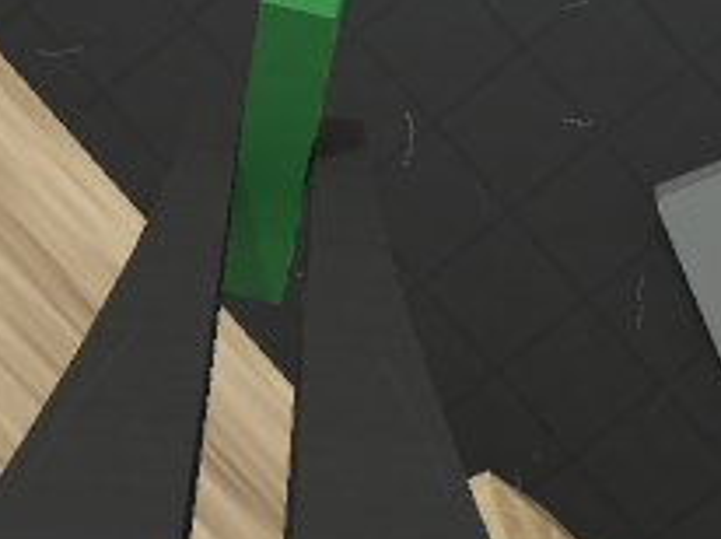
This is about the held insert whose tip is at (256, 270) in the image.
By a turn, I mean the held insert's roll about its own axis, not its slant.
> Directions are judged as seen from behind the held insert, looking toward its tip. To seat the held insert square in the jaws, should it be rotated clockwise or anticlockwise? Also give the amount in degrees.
Anticlockwise, 9°
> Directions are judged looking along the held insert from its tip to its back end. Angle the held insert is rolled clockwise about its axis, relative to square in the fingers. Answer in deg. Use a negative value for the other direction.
-9
